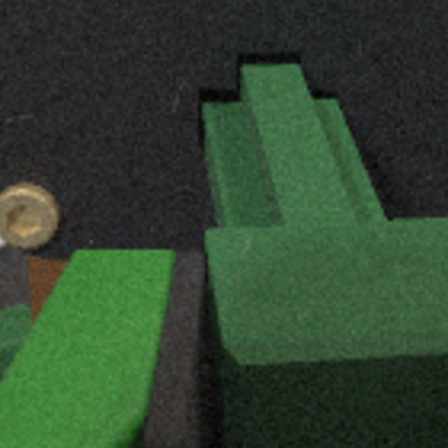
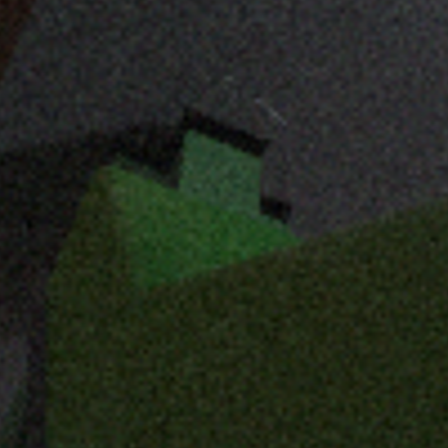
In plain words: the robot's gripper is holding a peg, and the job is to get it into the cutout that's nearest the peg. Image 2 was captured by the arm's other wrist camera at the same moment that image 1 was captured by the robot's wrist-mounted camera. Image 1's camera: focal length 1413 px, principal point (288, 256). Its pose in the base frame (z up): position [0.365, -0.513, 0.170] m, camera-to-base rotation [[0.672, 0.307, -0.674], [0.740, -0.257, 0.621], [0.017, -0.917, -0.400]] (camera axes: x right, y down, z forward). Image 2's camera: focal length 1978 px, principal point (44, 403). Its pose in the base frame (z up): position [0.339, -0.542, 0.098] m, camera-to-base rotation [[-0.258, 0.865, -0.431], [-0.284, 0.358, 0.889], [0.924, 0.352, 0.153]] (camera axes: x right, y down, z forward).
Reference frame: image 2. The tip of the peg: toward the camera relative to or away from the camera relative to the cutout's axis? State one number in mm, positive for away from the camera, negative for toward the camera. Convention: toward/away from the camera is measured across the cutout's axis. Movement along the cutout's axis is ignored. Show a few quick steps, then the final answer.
Image 2: tip at (187, 223), cutout at (187, 211)
Image 1: tip at (270, 127), cutout at (268, 120)
Let g be the gap along the axis, d the offset away from image 2's camera, and s the offset to the right in image 2
s ≈ -0.2 mm
In image 2 it looks 0.9 mm out along the axis: 0.32 g + 0.95 d = 0.9
In image 1 it looks 0.7 mm out along the axis: 0.31 g - 0.57 d - 0.76 s = 0.7
Solving: g = 2.2 mm, d = 0.2 mm
Answer: 0.2
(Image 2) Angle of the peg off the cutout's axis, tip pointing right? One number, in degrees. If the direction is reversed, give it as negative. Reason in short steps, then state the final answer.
Tip at (187, 223)
10 mm back along its center line: (179, 281)
If it were straight, that would be at (197, 270)
The difference has a component of 19.6 px left
At about 14.72 px/mm, that's 19.6 / 14.72 = 1.3 mm
Its rear end leans asin(1.3 / 10) = 7° that way, so its tip points right
Answer: 7
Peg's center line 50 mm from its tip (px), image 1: (349, 400)
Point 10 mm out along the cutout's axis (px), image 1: (266, 152)
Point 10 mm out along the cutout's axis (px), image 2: (196, 256)
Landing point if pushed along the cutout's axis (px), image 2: (185, 214)
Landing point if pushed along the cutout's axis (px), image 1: (270, 120)
